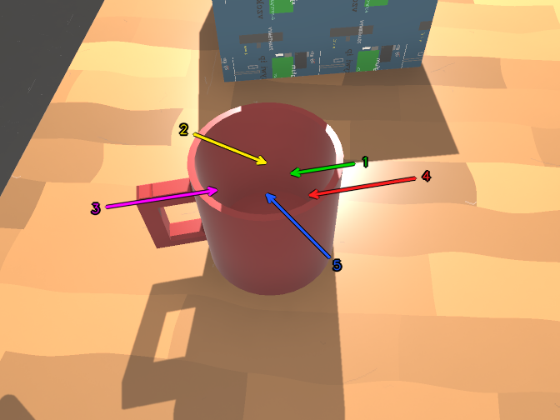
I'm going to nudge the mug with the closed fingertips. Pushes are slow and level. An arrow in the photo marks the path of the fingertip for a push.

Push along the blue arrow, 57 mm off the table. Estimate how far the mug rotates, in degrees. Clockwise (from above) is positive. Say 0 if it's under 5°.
0
